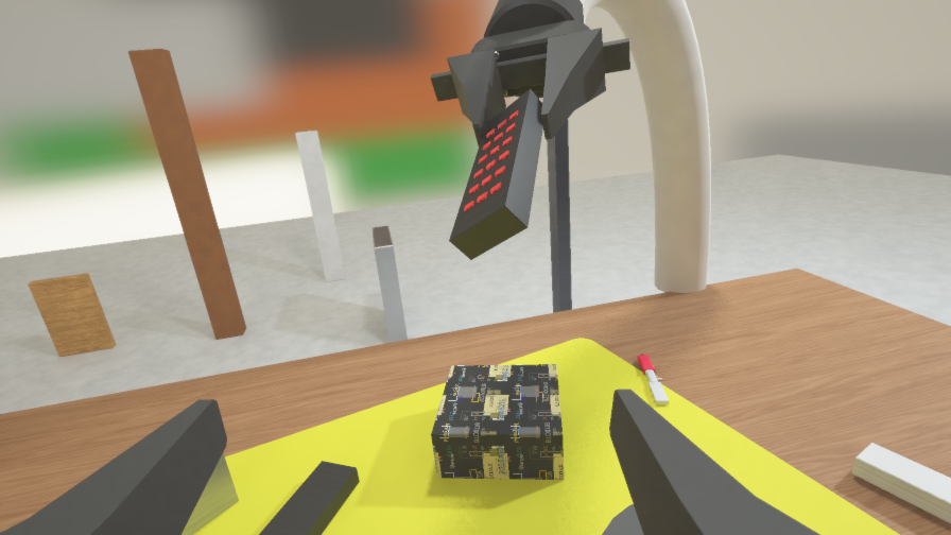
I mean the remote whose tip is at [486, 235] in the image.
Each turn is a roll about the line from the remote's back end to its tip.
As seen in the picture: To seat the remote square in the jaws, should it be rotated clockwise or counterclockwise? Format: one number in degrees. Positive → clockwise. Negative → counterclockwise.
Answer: 29

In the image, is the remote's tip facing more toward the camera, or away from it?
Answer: toward

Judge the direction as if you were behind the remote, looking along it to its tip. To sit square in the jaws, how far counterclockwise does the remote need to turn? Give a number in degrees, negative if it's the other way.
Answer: 29
